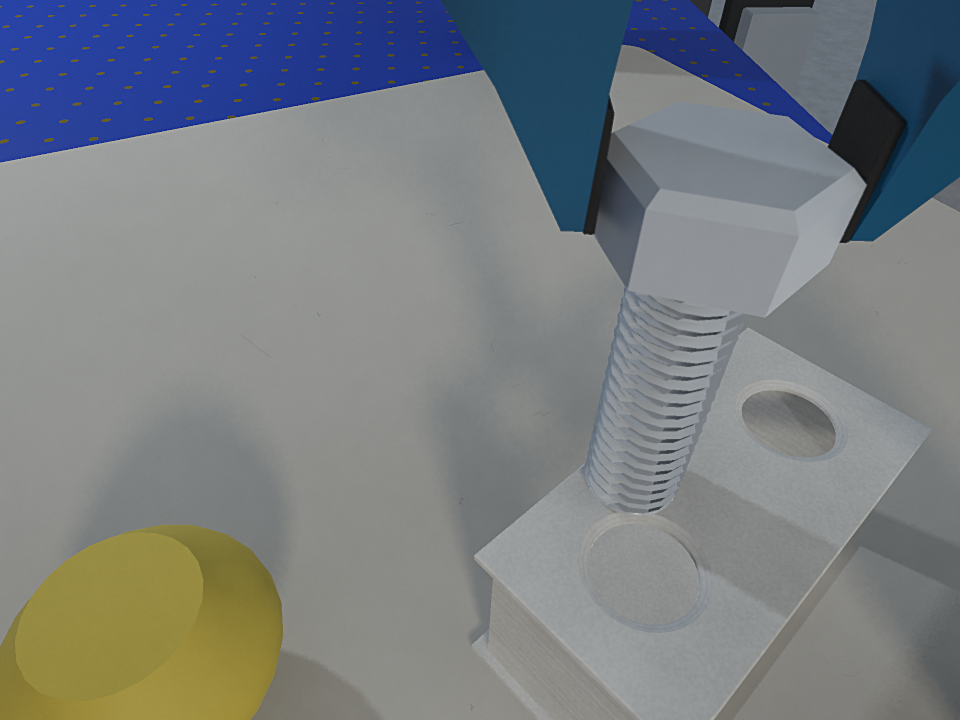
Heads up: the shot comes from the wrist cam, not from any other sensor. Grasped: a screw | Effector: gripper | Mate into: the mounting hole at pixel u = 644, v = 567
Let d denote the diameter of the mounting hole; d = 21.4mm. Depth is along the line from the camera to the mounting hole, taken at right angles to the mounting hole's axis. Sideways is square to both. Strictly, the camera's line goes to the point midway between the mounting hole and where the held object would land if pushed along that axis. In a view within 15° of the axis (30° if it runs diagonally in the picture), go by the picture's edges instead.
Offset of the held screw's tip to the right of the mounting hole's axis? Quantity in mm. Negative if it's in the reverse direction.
-8.2
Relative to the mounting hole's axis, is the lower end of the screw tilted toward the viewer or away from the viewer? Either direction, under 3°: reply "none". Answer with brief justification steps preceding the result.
If it were straight, the screw would be seen about 38° from end-on
It's seen about 38° from end-on
Its tail end leans 38 - 38 = 0°
Answer: none
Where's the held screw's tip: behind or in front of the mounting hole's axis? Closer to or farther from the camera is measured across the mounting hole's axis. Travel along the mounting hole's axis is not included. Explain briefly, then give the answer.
Lower end at (630, 478), mounting hole at (644, 567)
Gap along the axis ≈ 0.1 mm
Pushed straight in, it lands at (630, 478)
Its miss has a component of 77.1 px away from the viewer
Scale that way ≈ 4.1 px/mm
Offset = 77.1 / 4.1 = 18.8 mm
Answer: Behind
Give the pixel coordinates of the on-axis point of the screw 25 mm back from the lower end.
(654, 399)
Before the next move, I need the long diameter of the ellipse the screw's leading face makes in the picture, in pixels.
88
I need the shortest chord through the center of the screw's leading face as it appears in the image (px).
67
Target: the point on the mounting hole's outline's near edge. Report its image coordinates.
(629, 616)
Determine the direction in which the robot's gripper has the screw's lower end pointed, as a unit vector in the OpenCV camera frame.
[-0.02, 0.72, 0.70]
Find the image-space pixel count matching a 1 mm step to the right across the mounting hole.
5.5
